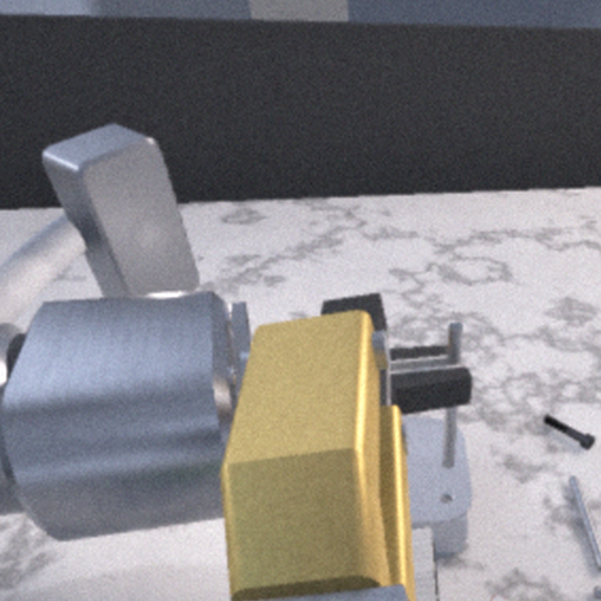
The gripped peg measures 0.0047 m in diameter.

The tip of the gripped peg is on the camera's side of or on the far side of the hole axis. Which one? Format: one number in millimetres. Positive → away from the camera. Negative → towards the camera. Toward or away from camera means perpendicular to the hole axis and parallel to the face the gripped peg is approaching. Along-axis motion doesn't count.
0.0
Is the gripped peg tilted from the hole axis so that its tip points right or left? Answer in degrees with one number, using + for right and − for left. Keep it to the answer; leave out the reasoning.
1
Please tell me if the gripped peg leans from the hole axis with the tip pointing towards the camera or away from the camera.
Towards
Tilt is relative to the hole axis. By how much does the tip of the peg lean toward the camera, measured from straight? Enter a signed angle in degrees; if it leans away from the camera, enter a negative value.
2°
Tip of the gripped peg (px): x=448, y=464
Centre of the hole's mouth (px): x=445, y=498
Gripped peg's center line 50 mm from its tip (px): x=454, y=343
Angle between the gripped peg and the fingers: 90 degrees
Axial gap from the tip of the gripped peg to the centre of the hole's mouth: 17.3 mm
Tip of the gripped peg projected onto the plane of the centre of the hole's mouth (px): x=445, y=498
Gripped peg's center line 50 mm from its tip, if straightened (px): x=457, y=346
